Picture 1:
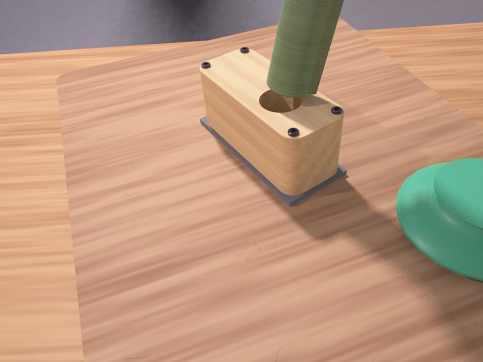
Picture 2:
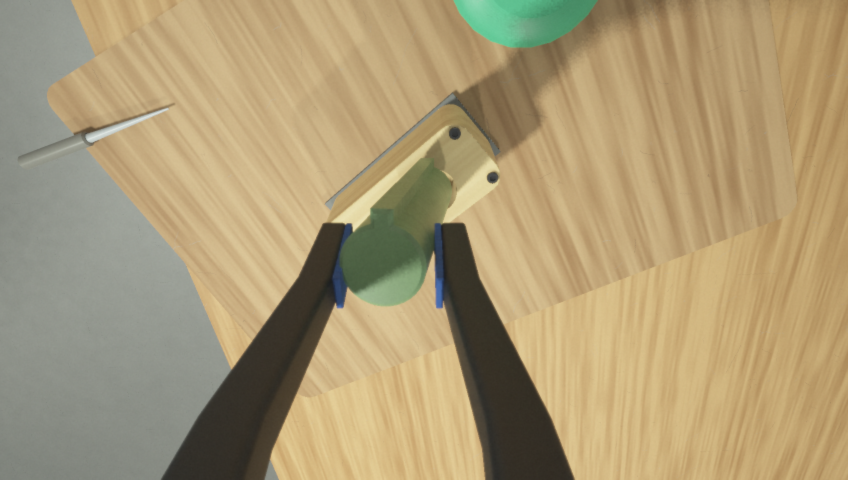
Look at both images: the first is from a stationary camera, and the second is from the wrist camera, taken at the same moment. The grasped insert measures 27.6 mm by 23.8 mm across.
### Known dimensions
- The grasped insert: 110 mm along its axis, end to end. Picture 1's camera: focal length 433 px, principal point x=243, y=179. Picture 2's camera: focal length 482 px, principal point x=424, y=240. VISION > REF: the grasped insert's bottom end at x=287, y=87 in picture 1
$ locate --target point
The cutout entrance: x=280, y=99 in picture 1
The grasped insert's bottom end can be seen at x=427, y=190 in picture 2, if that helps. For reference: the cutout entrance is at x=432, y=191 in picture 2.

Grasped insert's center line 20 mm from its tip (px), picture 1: x=295, y=52
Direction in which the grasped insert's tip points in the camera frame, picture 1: [-0.16, 0.76, 0.63]
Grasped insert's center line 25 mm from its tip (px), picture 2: x=421, y=201
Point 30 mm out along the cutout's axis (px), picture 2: x=433, y=218
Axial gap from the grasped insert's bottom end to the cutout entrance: 6 mm
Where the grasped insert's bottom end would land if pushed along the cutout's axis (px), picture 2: x=427, y=185
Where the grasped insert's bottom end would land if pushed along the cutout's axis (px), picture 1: x=287, y=97

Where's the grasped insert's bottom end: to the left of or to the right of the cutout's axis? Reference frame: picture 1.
Right

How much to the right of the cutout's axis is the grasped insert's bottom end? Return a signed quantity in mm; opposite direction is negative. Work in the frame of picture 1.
3

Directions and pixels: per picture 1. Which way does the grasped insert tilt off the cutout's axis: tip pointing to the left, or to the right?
Left

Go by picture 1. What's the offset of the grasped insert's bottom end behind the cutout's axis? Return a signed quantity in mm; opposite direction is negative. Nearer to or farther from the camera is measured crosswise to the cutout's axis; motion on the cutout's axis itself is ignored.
3

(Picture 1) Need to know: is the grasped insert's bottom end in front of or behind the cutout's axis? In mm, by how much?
3 mm behind

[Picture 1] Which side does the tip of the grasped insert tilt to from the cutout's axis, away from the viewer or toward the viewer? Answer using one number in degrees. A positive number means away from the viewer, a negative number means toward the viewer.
-6

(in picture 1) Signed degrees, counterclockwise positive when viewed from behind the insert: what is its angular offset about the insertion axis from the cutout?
-41

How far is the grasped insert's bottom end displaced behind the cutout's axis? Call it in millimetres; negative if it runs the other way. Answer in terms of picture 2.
-3

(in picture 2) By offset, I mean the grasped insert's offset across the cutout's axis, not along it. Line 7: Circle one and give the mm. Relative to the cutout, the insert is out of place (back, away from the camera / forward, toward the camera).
Forward, toward the camera, 3 mm
